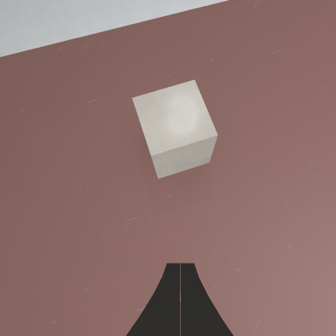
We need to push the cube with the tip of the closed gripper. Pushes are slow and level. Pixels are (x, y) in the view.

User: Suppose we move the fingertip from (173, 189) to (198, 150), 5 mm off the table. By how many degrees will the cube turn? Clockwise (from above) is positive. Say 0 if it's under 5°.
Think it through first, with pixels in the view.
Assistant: In the view, it goes mostly up.
The center of mass is at (174, 133). Projected to the push's height, it's at (175, 145).
The push's line passes right of the center of mass.
Pushing up, right of the center of mass, turns it counterclockwise.
Answer: -27
